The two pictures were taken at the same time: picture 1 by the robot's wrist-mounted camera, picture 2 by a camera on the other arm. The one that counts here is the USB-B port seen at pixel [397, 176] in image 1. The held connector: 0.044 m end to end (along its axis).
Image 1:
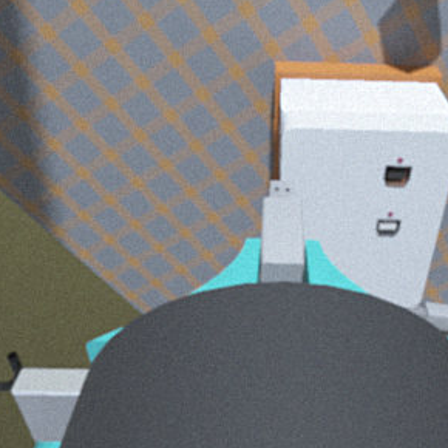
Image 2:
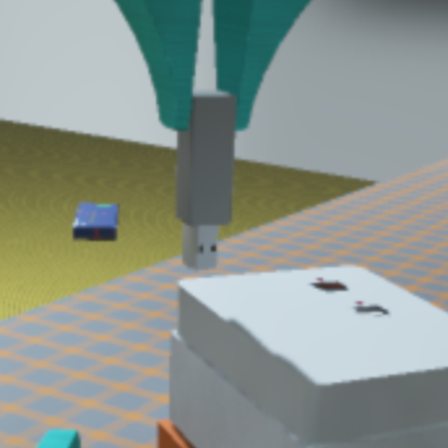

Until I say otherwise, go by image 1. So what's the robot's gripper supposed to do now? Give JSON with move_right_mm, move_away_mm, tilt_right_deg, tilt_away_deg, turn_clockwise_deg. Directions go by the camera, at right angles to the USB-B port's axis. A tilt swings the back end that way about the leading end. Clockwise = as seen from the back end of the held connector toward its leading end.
{"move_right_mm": 39.6, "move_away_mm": 8.2, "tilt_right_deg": -1, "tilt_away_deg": 0, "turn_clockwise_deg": 0}
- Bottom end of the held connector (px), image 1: [281, 189]
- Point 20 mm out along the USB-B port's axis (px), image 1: [407, 208]
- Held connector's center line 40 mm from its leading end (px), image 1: [282, 267]
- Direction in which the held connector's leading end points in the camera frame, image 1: [-0.01, -0.59, 0.80]
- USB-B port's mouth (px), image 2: [330, 286]
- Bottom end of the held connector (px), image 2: [201, 266]
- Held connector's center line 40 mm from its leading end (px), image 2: [207, 108]
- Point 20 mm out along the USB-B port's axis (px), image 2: [336, 216]
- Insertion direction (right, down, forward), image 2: [-0.07, 0.91, 0.40]
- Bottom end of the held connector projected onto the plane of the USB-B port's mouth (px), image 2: [200, 299]
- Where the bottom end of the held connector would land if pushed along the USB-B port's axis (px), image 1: [282, 175]
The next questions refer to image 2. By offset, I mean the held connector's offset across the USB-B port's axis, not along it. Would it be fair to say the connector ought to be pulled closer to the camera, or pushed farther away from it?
pushed
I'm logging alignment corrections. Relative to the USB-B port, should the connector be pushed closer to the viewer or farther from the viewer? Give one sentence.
It should be pushed farther from the viewer.
